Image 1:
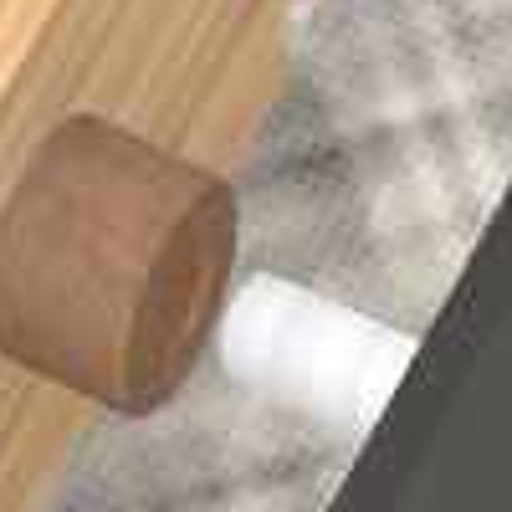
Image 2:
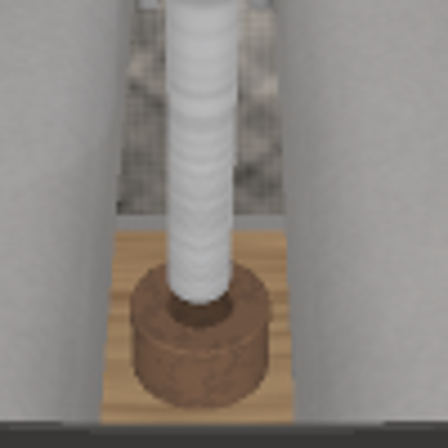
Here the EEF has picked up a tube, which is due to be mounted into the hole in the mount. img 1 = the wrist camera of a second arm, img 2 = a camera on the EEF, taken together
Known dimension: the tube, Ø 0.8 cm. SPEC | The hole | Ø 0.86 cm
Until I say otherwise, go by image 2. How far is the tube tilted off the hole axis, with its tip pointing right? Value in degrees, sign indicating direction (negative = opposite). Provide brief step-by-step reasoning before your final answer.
Tip at (198, 278)
30 mm back along its center line: (201, 118)
If it were straight, that would be at (196, 101)
The difference has a component of 4.4 px right
At about 8.53 px/mm, that's 4.4 / 8.53 = 0.5 mm
Its rear end leans asin(0.5 / 30) = 1° that way, so its tip points left
Answer: -1
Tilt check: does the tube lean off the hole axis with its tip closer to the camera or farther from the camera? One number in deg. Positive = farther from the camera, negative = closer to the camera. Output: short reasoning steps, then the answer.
Tip at (198, 278)
30 mm back along its center line: (201, 118)
If it were straight, that would be at (196, 101)
The difference has a component of 16.0 px closer to the camera
At about 5.4 px/mm, that's 16.0 / 5.4 = 3.0 mm
Its rear end leans asin(3.0 / 30) = 6° that way, so its tip points farther from the camera
Answer: 6
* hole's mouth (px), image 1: (181, 301)
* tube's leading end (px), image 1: (247, 324)
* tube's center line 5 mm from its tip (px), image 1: (304, 350)
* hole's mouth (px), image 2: (200, 301)
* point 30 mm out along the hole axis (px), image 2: (198, 131)
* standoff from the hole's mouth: 5.8 mm
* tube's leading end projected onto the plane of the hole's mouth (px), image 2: (199, 308)
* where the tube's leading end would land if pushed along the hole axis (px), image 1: (179, 291)
